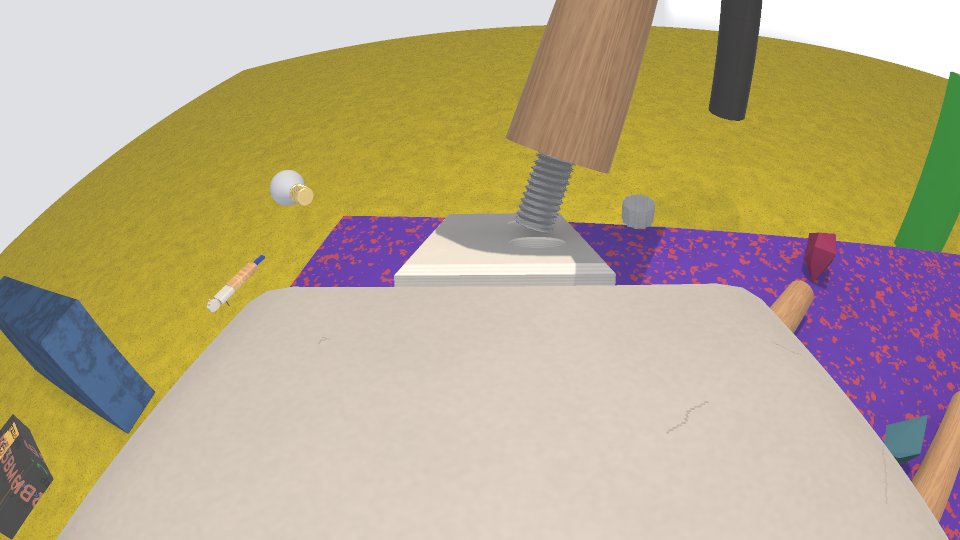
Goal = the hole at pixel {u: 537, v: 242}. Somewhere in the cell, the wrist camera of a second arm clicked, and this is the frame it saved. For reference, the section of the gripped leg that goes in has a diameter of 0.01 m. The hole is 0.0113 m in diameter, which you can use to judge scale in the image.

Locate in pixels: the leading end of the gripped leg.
[533, 225]
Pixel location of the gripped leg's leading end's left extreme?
[514, 219]
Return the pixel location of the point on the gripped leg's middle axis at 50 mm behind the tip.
[600, 25]
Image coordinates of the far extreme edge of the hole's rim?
[536, 237]
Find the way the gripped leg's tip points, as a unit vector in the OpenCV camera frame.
[-0.29, 0.89, 0.35]
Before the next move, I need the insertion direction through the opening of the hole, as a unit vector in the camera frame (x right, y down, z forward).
[0.02, 0.97, 0.25]
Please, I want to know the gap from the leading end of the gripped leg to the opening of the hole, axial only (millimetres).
2 mm
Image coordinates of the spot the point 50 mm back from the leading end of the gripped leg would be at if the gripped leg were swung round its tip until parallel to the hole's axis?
[529, 18]
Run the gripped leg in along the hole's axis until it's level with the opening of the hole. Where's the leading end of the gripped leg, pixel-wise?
[533, 232]
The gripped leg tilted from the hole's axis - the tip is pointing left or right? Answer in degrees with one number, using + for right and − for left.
-19
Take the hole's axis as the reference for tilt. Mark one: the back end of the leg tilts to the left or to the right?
right
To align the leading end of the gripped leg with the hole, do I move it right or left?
Right
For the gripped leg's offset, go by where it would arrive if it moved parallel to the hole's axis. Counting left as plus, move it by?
-1 mm
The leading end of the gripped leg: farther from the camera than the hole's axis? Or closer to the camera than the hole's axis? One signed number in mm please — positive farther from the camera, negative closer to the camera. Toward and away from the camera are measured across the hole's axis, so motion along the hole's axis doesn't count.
12
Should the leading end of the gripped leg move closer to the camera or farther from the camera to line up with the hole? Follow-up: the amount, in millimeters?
Closer, 12 mm
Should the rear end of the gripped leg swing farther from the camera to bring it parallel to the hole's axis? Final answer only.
Yes
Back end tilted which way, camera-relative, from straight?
Toward the camera.
